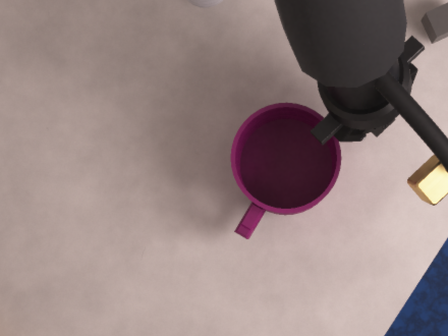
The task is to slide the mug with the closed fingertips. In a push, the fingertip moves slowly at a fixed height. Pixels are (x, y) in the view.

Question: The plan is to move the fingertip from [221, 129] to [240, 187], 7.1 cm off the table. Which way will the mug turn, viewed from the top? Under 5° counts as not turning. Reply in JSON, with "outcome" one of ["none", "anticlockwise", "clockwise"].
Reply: {"outcome": "anticlockwise"}
